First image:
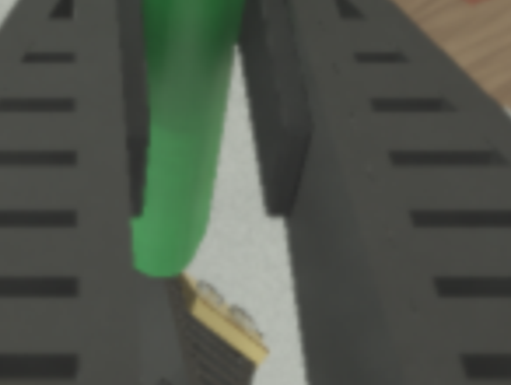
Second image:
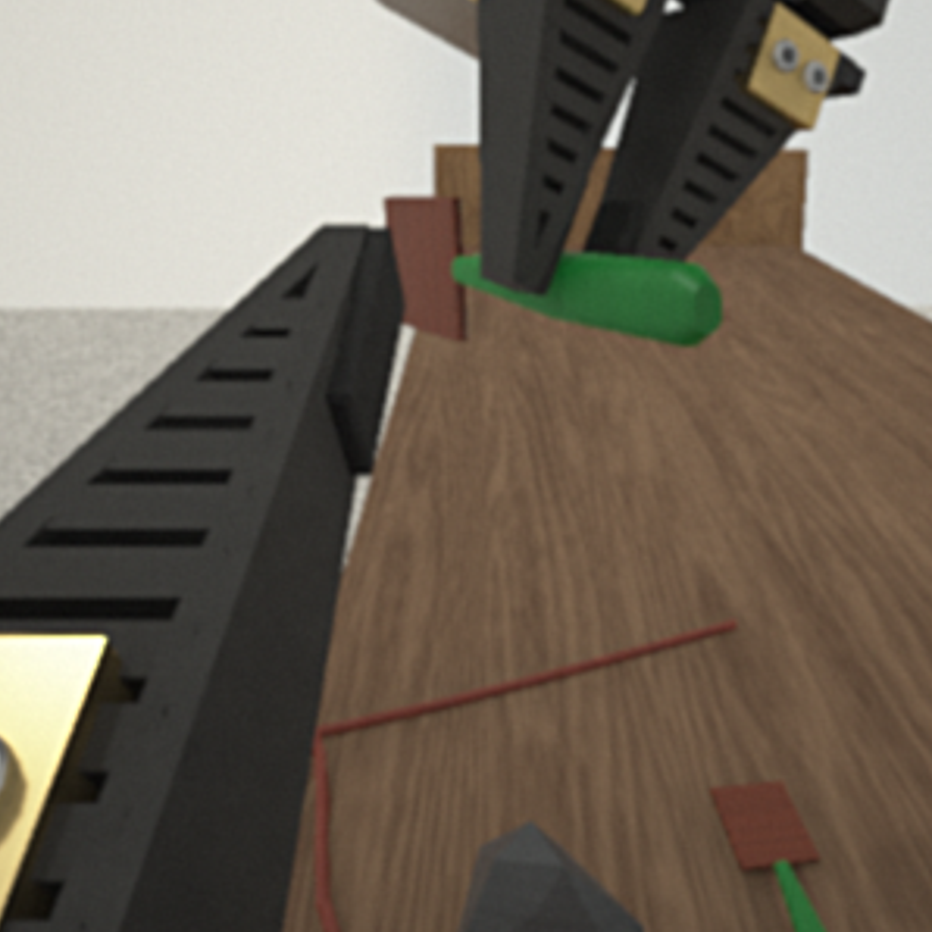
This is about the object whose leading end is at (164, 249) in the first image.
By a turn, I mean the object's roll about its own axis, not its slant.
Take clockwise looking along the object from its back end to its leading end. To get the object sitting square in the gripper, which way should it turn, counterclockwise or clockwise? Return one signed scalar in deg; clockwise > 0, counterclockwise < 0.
-27
